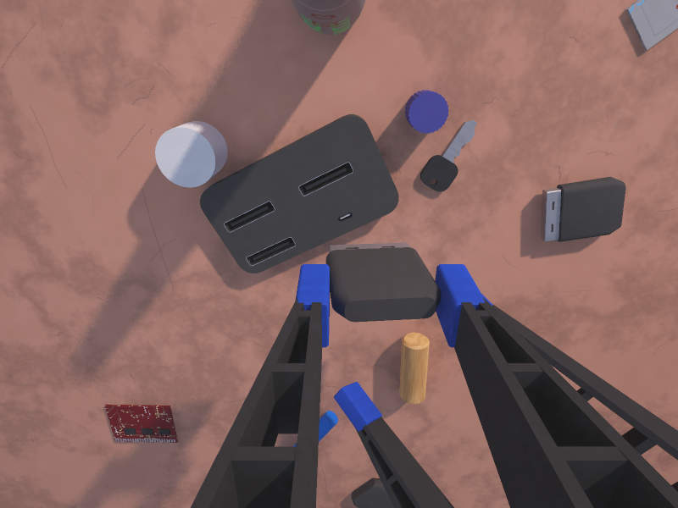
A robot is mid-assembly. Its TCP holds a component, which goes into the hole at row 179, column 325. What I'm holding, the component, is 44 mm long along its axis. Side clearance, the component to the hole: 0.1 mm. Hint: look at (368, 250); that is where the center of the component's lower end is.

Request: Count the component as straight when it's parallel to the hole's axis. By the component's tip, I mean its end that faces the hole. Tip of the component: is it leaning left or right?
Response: Left.
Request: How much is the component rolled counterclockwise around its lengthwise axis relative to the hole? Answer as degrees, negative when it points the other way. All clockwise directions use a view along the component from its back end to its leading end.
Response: -26.7
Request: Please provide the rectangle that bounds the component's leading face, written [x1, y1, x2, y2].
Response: [328, 242, 408, 258]
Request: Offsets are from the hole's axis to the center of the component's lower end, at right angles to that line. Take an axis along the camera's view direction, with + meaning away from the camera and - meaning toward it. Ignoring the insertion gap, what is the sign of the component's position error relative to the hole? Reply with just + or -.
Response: +
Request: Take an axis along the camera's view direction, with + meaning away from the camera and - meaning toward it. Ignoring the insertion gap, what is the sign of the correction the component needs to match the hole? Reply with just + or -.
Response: -
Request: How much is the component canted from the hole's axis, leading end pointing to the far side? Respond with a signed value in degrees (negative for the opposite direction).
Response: -0.7
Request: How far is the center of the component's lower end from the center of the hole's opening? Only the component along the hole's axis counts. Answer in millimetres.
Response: Unclear when looking along the axis: about 63 to 88 mm. A look from the side would settle it.
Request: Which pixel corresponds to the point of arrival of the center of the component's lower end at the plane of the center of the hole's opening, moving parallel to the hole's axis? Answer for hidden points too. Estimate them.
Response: (361, 193)
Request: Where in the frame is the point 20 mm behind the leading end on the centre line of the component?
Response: (377, 273)
